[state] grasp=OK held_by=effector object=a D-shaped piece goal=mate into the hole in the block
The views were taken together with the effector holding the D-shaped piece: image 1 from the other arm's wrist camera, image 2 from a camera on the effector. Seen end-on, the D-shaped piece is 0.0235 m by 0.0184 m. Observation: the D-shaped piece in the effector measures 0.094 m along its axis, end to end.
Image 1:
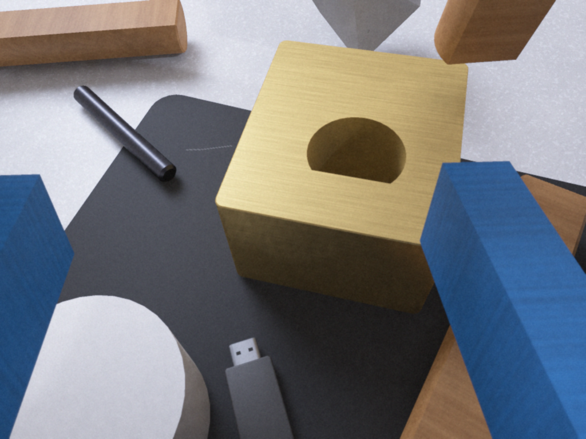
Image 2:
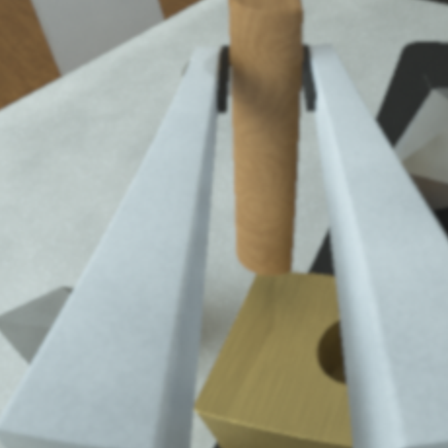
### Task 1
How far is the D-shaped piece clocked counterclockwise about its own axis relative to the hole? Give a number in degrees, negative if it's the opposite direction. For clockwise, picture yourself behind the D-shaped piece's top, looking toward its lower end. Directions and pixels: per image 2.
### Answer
20

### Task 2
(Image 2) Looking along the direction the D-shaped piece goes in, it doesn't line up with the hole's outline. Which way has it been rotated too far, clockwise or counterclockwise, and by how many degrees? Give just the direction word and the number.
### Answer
counterclockwise 20

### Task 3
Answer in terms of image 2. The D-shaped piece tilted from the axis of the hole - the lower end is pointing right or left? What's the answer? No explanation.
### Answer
left

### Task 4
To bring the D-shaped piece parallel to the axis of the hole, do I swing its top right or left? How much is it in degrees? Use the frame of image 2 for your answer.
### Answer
left, 11 degrees

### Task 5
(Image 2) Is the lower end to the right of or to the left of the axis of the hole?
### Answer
left

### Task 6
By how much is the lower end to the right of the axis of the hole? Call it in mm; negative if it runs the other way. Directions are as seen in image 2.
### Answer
-21

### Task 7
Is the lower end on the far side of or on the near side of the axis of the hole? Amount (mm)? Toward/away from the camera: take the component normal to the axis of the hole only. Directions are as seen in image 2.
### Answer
far side, 39 mm

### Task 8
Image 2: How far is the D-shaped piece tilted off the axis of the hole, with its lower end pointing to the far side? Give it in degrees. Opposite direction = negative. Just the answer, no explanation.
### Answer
-1
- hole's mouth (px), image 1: (356, 153)
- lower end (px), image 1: (475, 44)
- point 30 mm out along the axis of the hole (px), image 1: (365, 62)
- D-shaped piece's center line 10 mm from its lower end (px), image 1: (489, 17)
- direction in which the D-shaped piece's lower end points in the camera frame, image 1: [-0.02, 0.37, 0.93]
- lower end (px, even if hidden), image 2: (270, 251)
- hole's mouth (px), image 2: (360, 348)
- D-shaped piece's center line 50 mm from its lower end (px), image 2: (273, 135)
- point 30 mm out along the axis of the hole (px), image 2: (353, 297)
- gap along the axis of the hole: 11 mm
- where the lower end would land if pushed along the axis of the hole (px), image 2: (276, 271)
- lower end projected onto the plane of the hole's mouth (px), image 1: (464, 77)
